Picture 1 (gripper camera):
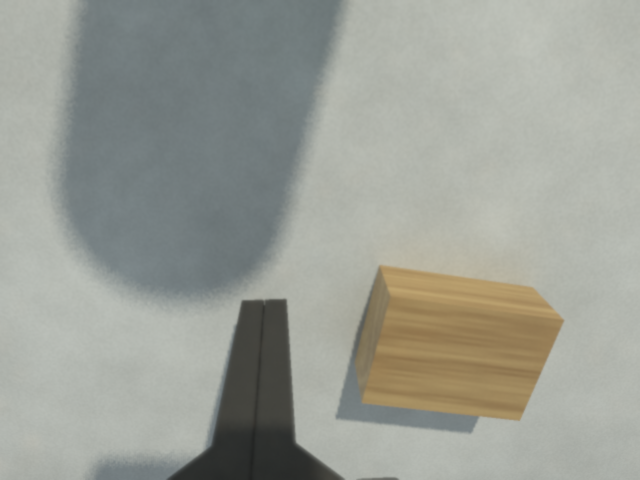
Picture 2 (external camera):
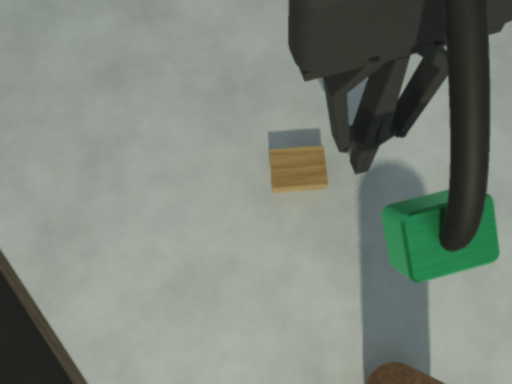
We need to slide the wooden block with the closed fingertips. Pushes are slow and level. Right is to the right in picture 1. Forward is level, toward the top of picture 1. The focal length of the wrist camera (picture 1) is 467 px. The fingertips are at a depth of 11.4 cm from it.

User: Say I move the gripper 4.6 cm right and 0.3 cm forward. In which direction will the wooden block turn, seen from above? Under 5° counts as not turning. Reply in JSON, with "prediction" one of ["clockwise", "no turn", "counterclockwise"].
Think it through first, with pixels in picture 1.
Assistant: The push goes from (266, 319) to (454, 306).
In picture 1, it goes mostly right.
The center of mass is at (449, 343). Projected to the push's height, it's at (451, 347).
The push's line passes above the center of mass.
Pushing right, above the center of mass, turns it clockwise.
Answer: {"prediction": "clockwise"}

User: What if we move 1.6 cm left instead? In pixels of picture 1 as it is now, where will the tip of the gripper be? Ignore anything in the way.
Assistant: (197, 321)
